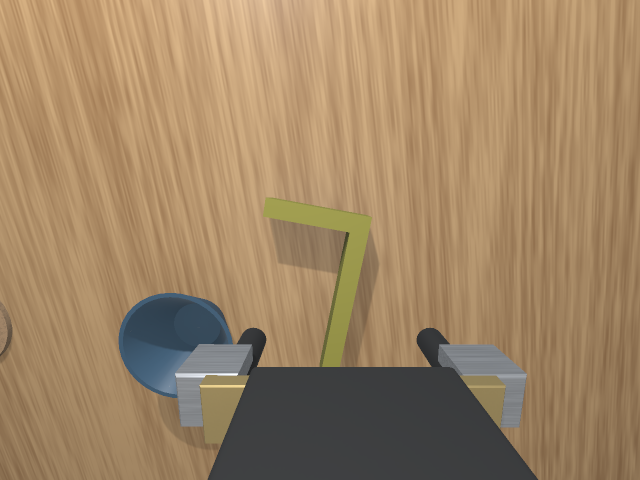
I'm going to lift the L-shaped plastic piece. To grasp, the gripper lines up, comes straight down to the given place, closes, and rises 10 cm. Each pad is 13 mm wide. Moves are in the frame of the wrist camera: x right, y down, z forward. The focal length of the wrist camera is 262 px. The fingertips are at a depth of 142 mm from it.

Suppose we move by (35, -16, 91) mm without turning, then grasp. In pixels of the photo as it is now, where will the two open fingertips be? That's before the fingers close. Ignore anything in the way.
(327, 281) and (417, 281)

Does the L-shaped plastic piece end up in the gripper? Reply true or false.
true
